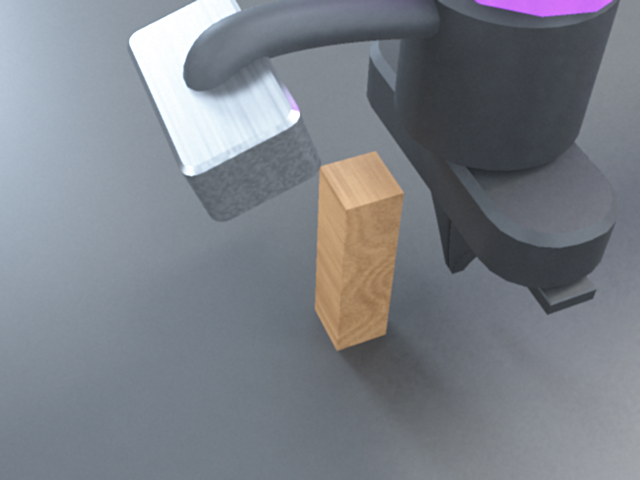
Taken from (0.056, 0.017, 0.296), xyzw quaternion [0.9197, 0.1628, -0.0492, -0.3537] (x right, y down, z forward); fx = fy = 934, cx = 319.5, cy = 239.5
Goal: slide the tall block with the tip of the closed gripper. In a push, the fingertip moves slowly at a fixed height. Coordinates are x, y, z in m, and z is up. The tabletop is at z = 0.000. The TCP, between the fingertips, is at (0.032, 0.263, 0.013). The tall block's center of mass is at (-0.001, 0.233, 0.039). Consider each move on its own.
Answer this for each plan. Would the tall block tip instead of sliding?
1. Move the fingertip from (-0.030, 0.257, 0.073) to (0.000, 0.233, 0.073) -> Yes
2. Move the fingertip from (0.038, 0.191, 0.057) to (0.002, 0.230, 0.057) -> Yes
